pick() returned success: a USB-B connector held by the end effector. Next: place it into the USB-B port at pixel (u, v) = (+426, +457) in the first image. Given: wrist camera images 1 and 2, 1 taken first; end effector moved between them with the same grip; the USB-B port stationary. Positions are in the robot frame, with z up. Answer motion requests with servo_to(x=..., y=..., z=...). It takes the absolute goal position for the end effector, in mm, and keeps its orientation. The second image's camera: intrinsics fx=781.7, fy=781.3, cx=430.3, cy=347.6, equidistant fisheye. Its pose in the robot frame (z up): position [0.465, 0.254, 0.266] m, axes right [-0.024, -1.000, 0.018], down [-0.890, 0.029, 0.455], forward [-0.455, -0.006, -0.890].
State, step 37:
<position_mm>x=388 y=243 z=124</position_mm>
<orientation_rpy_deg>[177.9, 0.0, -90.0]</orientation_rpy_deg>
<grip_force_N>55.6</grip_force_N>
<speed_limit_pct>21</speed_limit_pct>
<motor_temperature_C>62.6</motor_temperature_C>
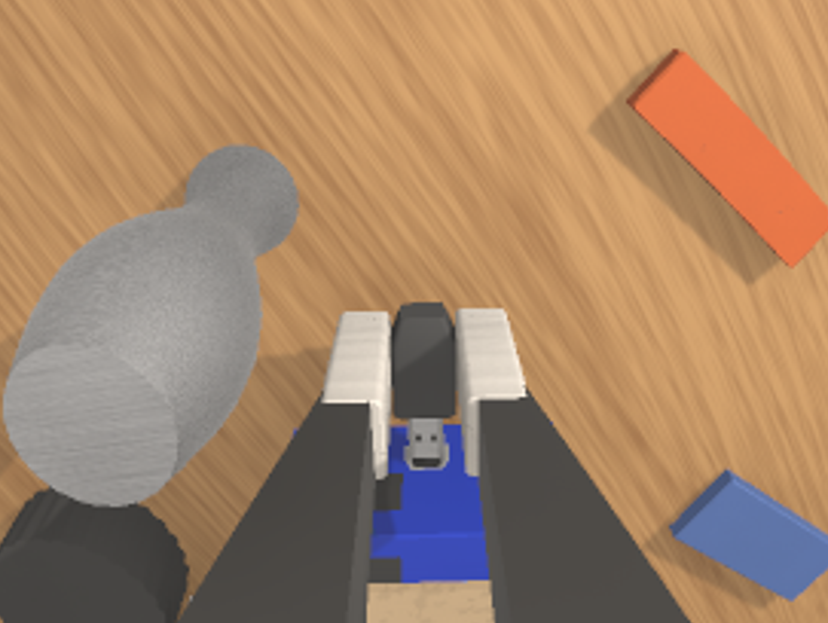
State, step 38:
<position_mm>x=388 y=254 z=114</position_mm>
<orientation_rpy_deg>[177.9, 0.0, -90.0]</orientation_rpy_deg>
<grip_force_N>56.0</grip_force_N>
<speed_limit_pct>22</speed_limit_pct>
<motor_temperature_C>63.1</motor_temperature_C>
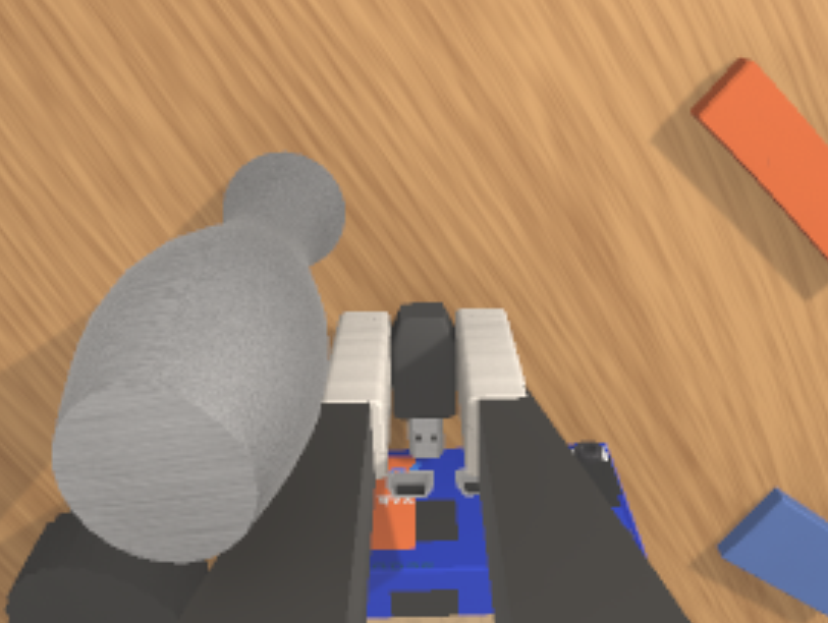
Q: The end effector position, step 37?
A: x=388 y=243 z=124

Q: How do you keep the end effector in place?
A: servo_to(x=388, y=254, z=114)
